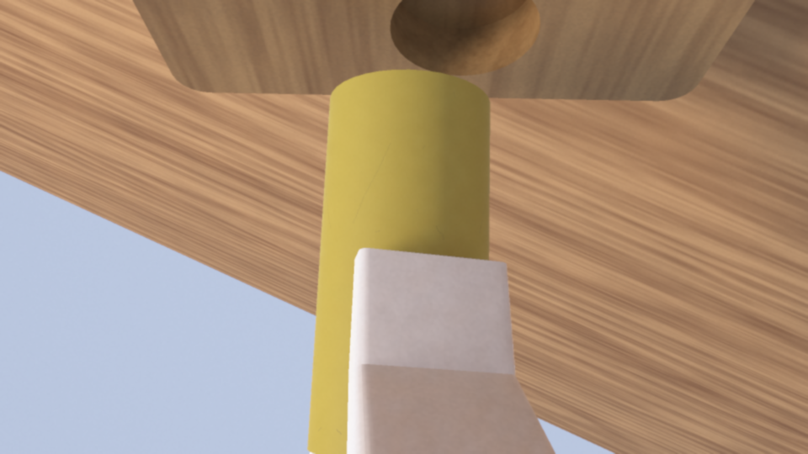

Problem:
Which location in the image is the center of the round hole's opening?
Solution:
(464, 30)
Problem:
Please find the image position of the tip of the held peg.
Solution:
(410, 105)
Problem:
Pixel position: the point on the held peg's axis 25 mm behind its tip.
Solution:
(405, 237)
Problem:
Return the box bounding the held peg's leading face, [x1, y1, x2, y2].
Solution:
[330, 69, 490, 134]
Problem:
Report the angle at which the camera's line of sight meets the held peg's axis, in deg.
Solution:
67 deg
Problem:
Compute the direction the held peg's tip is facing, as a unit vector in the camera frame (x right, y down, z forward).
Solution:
[0.04, -0.97, 0.22]
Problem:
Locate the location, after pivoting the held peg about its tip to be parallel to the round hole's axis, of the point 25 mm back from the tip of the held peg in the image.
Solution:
(406, 229)
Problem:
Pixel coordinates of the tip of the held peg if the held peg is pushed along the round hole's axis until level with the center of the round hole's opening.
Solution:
(412, 17)
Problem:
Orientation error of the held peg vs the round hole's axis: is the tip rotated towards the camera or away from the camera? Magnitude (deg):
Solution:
Towards, 11 deg
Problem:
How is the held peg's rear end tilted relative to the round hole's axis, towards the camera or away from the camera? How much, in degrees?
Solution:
Away, 11 deg
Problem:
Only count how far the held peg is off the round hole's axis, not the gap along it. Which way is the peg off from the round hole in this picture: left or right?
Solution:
left
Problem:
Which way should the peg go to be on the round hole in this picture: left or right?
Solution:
right
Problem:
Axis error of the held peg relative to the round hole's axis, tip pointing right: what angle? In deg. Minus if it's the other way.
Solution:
1
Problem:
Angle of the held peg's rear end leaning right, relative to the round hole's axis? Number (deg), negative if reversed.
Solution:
-1
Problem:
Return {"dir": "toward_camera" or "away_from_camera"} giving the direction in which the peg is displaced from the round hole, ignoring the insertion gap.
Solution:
{"dir": "toward_camera"}
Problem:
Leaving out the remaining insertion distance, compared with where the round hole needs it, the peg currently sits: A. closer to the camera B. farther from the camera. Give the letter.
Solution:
A
